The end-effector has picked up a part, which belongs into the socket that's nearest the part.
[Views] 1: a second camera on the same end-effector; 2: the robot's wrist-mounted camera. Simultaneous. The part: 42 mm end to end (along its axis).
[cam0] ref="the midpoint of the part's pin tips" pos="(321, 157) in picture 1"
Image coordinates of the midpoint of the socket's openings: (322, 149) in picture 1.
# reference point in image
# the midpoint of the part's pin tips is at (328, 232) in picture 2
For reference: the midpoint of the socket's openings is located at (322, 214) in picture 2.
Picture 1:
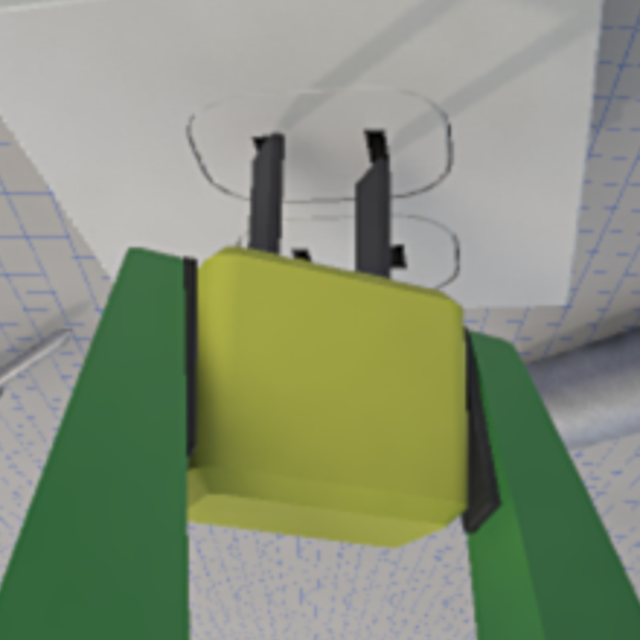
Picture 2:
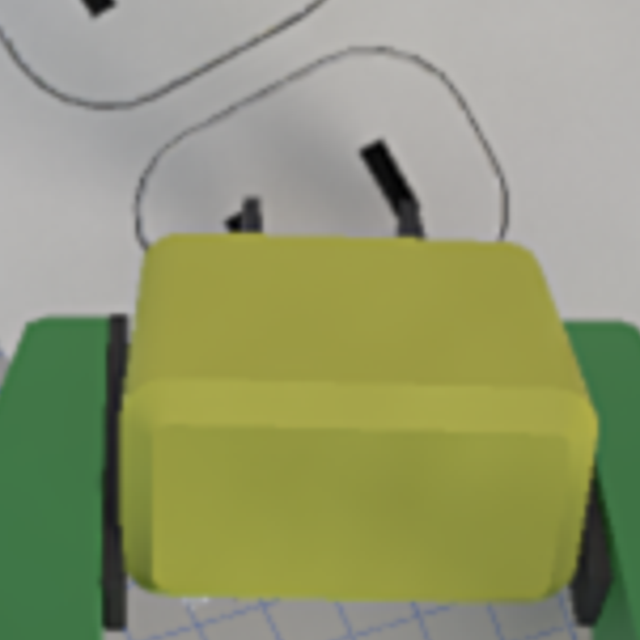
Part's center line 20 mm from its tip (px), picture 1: (317, 319)
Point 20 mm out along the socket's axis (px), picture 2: (335, 323)
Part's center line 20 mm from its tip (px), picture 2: (340, 345)
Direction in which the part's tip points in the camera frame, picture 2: [0.05, -0.51, 0.86]
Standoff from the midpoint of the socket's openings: 1.7 mm
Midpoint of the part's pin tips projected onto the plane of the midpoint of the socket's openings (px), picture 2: (327, 224)
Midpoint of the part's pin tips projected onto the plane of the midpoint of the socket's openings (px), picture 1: (321, 145)
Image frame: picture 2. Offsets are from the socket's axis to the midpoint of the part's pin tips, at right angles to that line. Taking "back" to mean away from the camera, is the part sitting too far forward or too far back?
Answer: too far back
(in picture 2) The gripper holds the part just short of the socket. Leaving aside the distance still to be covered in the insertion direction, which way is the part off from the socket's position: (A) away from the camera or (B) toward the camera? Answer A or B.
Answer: A
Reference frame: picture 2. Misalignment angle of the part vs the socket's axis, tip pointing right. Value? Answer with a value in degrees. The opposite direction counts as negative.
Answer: 0.2
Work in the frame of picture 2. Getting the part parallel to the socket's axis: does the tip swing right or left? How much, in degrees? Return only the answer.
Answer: 0.2 degrees left
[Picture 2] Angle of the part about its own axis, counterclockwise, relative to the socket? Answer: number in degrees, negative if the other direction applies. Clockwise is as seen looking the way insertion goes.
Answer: -31.2
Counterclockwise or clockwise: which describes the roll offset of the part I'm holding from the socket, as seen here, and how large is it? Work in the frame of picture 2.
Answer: Clockwise, 31.2°.
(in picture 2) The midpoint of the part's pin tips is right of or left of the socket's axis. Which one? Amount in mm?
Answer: 0.3 mm right
